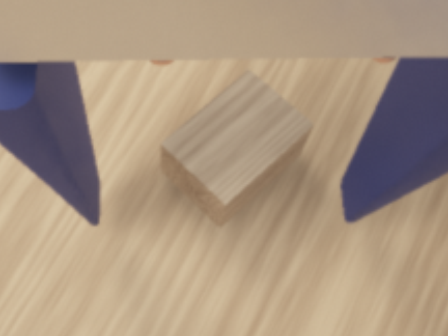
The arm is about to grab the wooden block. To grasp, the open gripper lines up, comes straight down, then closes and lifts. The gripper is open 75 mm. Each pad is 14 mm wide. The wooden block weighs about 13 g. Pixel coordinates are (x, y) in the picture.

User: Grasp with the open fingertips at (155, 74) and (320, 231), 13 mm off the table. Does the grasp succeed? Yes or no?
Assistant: Yes
